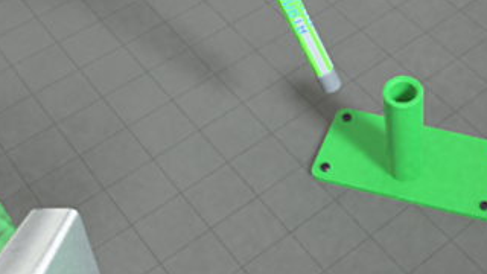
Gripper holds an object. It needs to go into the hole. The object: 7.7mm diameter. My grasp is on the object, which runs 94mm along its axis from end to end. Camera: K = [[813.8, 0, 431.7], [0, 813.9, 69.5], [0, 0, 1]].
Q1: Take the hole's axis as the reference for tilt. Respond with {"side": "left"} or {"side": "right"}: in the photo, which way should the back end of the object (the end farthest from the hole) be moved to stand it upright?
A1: {"side": "right"}
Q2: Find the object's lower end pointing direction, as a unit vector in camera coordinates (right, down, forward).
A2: [0.30, 0.75, 0.59]
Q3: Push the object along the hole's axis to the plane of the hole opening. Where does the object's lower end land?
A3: [333, 96]
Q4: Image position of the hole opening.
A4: [402, 90]
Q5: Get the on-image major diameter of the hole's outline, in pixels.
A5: 28
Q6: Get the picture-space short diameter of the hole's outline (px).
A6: 21
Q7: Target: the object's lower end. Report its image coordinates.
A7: [332, 88]
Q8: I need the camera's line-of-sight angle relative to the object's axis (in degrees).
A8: 56
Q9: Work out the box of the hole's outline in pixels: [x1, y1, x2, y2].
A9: [388, 80, 416, 101]
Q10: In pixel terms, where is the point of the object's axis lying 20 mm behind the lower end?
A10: [312, 48]
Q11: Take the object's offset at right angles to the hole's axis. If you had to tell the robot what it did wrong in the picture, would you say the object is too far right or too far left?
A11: I'd say it's too far left.
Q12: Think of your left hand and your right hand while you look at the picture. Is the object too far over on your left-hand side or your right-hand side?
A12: It's too far over on the left-hand side.
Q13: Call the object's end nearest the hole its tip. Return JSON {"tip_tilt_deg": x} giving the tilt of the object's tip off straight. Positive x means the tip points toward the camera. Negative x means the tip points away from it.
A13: {"tip_tilt_deg": 13}
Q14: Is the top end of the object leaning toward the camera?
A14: No
